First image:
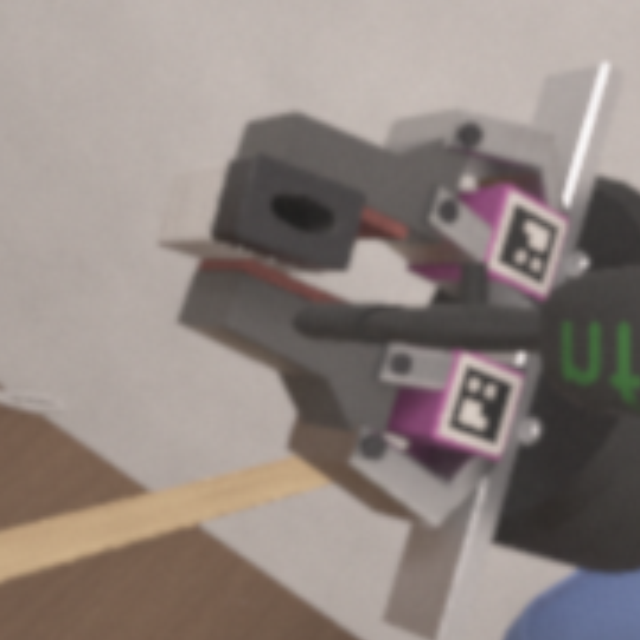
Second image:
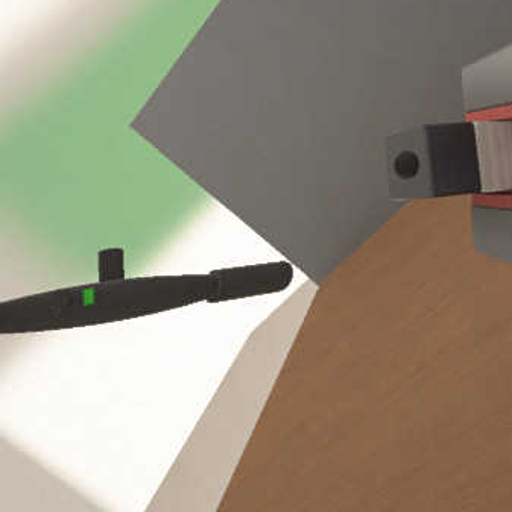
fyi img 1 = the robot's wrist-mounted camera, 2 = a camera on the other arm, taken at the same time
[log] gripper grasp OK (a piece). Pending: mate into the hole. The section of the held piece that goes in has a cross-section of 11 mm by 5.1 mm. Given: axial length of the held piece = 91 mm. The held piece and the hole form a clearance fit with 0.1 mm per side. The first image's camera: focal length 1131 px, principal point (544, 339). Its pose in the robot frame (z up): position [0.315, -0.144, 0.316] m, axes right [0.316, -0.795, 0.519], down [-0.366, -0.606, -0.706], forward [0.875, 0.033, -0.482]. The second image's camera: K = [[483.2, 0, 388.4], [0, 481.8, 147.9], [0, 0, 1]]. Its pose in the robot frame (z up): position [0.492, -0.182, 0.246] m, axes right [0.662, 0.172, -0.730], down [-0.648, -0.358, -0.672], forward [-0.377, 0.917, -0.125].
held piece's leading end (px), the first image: (324, 321)
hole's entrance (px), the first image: (304, 213)
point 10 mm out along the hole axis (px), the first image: (337, 209)
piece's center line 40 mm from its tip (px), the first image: (572, 333)
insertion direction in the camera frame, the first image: [-0.63, -0.03, 0.78]
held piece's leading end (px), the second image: (282, 276)
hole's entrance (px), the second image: (405, 165)
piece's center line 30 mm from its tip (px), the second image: (79, 306)
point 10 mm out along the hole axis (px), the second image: (355, 169)
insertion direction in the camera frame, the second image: [0.92, -0.06, 0.39]
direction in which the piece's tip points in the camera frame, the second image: [0.82, 0.01, 0.57]
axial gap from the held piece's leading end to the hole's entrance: 23.8 mm
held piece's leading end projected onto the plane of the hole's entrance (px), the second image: (404, 256)
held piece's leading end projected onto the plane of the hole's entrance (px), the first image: (246, 318)
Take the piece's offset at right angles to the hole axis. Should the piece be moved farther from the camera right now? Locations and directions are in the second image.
No
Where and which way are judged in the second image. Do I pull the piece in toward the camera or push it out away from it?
Pull it in toward the camera, 5.5 mm.
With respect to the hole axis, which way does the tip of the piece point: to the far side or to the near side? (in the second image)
far side
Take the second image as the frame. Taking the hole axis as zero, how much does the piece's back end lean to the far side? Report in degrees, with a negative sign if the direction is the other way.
-12
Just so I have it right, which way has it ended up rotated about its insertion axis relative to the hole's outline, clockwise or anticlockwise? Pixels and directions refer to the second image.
Anticlockwise
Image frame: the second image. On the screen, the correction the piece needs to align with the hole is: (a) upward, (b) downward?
(a) upward
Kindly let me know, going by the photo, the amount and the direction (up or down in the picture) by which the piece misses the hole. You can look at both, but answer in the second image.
Down, 17.3 mm
